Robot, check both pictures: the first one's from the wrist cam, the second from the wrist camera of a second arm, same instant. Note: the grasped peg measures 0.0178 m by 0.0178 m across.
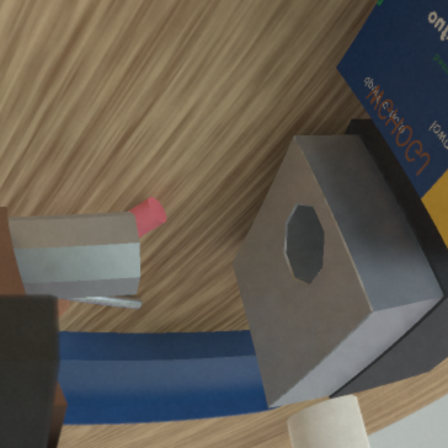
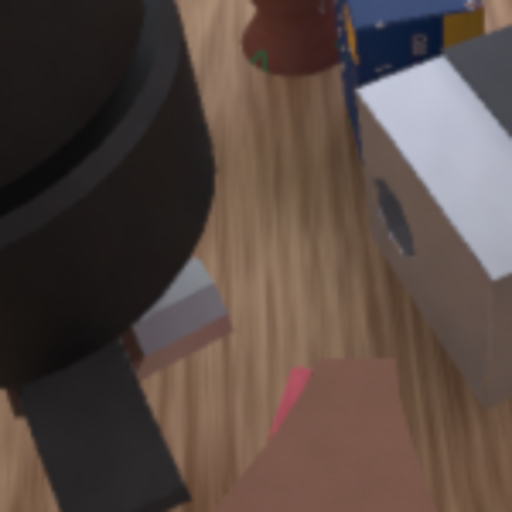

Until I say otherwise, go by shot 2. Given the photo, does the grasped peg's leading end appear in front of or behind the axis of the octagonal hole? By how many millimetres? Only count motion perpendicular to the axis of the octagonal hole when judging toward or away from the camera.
0.7 mm behind

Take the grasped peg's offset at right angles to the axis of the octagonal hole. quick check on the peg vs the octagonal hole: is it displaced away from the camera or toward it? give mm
away from the camera, 0.7 mm

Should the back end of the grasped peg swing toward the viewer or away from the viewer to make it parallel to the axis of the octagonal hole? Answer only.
away

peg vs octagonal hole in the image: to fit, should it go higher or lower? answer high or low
low
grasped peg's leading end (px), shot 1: (133, 252)
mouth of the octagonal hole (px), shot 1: (302, 244)
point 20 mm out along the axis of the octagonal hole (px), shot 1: (231, 249)
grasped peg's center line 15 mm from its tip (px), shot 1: (66, 255)
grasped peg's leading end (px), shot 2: (213, 293)
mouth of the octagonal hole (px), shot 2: (393, 218)
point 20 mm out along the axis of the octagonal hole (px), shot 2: (314, 253)
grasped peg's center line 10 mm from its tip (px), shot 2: (174, 314)
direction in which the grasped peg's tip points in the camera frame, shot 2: [0.84, -0.46, 0.28]
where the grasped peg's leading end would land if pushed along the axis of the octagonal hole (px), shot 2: (390, 215)
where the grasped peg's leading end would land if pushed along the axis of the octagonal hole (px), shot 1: (304, 241)
